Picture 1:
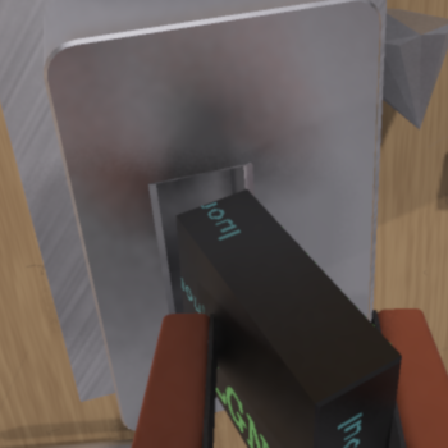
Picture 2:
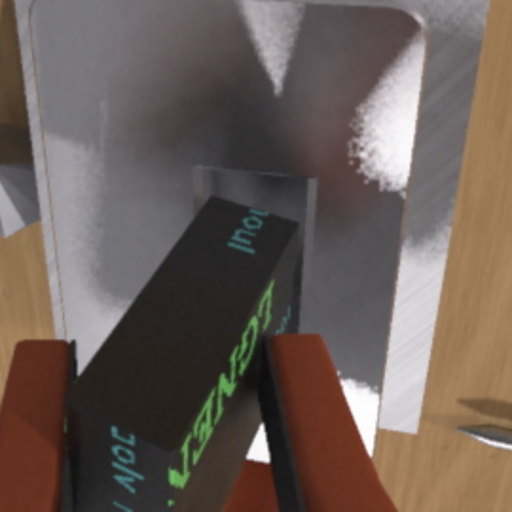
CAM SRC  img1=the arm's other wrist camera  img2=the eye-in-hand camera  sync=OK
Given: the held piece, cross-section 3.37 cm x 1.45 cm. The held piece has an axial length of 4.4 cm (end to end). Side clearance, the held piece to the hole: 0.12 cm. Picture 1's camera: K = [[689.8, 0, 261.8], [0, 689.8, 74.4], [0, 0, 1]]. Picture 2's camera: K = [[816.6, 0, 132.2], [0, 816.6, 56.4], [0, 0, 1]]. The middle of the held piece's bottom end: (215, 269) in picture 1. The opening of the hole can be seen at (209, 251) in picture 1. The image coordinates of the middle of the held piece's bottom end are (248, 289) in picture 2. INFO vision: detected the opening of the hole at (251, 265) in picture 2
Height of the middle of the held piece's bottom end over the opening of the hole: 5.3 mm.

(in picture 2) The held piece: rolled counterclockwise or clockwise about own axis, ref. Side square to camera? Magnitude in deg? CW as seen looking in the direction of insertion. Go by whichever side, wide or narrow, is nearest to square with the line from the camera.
counterclockwise, 18°
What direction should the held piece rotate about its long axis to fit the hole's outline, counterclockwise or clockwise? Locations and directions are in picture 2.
counterclockwise
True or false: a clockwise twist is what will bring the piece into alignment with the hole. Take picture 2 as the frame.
False
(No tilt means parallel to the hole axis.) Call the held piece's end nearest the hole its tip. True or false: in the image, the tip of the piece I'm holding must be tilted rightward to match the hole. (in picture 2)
False
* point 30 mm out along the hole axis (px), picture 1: (248, 376)
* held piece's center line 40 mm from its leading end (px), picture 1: (338, 437)
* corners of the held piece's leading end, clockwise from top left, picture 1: (177, 215), (244, 190), (247, 316), (187, 343)
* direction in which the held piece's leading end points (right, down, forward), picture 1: [-0.51, -0.41, 0.76]
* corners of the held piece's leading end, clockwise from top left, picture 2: (214, 196), (297, 222), (280, 375), (207, 346)
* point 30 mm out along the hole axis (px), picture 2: (228, 413)
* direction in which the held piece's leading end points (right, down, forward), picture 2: [0.47, -0.41, 0.78]
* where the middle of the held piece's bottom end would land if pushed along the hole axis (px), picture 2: (252, 266)
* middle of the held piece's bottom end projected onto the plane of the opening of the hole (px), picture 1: (209, 251)
